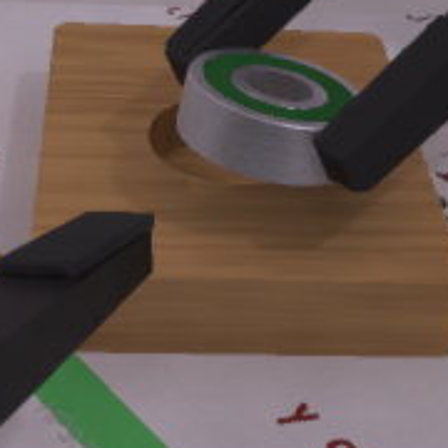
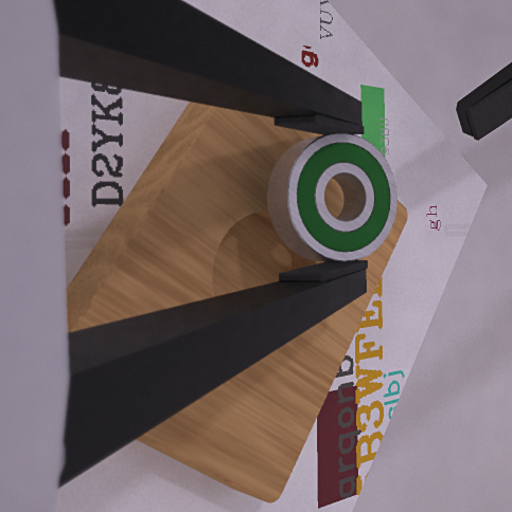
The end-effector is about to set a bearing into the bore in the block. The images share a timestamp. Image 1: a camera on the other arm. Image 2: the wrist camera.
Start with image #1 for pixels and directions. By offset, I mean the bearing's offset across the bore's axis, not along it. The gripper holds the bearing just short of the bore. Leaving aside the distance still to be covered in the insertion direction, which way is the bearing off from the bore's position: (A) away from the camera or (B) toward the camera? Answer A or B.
B
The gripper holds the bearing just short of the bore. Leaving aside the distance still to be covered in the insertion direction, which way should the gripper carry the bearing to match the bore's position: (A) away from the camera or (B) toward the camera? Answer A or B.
A
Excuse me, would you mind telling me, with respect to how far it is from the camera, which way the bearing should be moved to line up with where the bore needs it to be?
Farther from the camera
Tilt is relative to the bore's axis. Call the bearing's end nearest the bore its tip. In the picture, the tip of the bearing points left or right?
left
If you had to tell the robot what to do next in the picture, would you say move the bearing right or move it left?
I'd say move it left.
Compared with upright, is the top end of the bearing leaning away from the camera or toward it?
away
